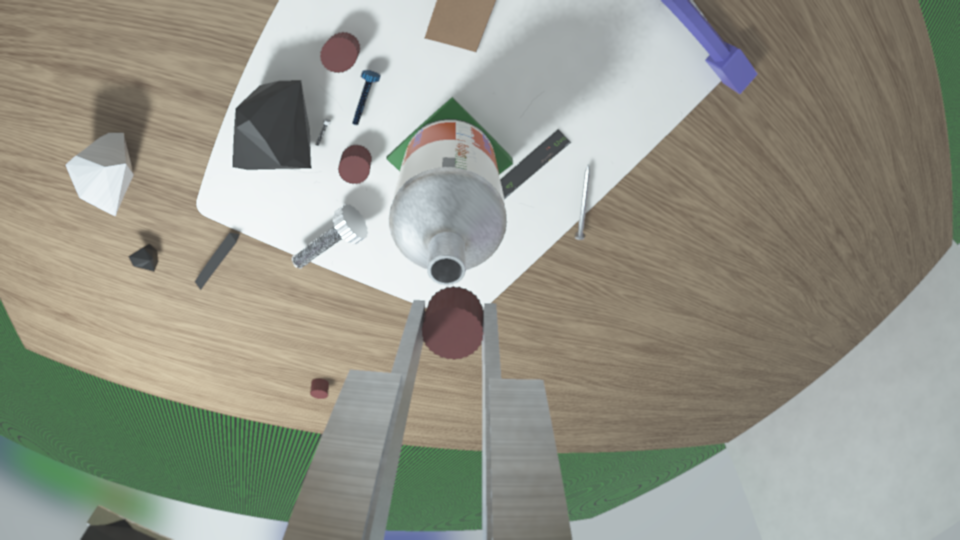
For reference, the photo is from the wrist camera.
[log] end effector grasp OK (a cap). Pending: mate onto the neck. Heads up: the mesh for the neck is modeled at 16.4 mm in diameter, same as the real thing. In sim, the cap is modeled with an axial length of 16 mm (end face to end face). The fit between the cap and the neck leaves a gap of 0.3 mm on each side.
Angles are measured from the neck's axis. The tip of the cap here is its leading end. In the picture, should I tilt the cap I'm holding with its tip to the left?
Yes

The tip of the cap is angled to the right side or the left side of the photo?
It is angled to the right side.

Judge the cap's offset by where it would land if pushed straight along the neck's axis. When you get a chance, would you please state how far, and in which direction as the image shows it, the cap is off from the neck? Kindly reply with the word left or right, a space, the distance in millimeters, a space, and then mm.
right 3.6 mm

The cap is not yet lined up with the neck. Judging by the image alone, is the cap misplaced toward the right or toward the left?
Toward the right

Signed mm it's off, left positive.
-3.6 mm

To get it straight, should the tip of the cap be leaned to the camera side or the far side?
Lean it 14° to the camera side.
